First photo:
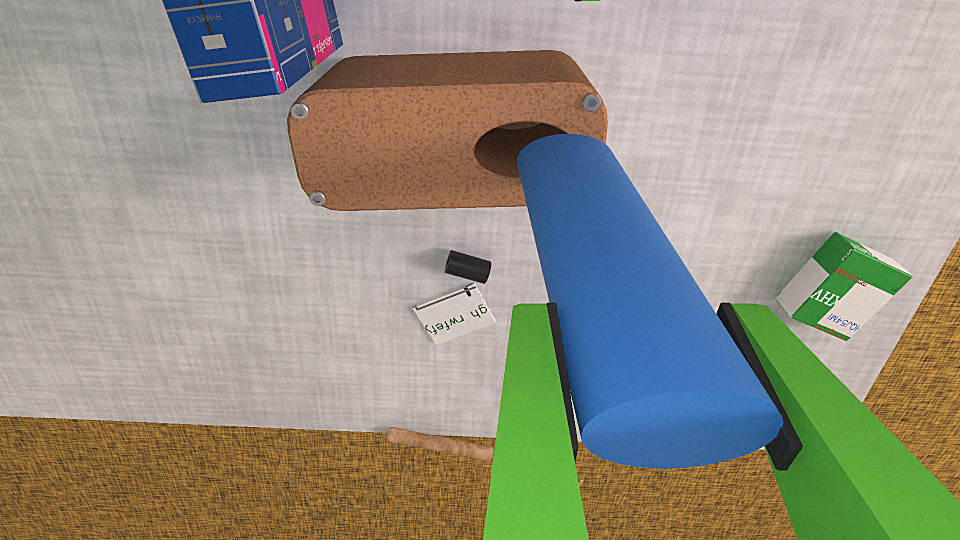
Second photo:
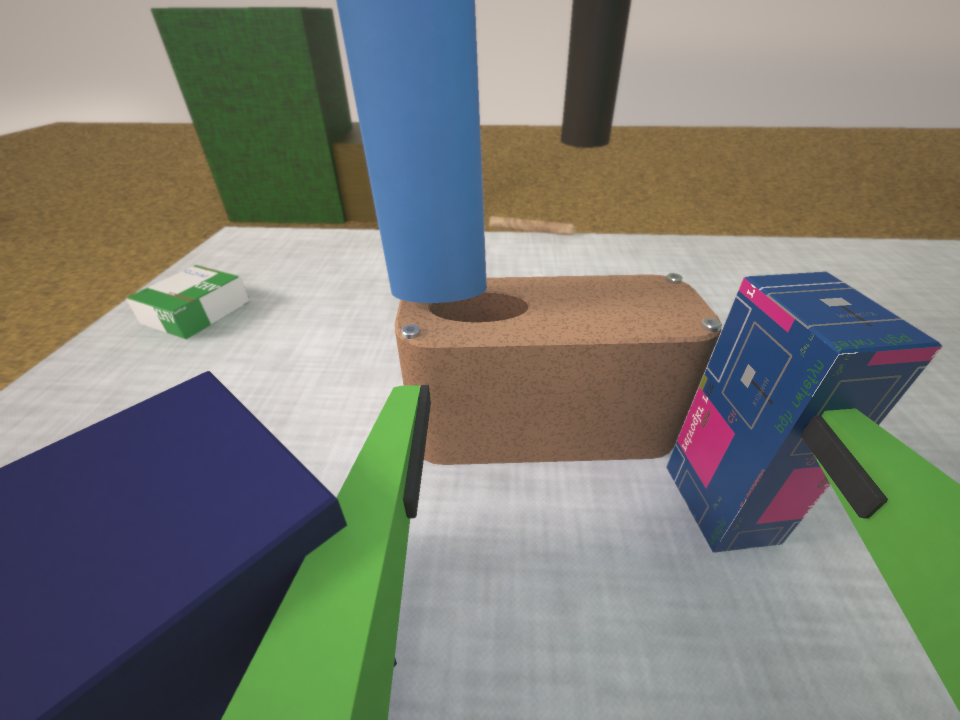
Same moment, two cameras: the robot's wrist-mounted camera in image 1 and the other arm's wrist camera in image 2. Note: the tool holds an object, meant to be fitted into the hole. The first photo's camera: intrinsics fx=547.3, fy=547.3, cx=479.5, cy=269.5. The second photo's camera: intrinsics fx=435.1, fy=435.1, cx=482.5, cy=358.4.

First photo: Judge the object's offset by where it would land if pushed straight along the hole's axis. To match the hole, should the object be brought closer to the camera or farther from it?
Closer
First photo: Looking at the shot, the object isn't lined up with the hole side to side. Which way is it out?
Right
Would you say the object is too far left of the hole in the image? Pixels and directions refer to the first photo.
No
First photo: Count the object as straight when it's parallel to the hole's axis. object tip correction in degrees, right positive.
2
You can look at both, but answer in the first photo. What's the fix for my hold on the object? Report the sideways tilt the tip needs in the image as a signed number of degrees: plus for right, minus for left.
2°
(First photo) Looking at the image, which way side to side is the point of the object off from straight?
Left
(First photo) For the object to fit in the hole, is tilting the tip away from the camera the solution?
Yes
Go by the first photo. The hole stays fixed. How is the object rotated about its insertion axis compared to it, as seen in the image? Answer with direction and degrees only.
clockwise 2 degrees
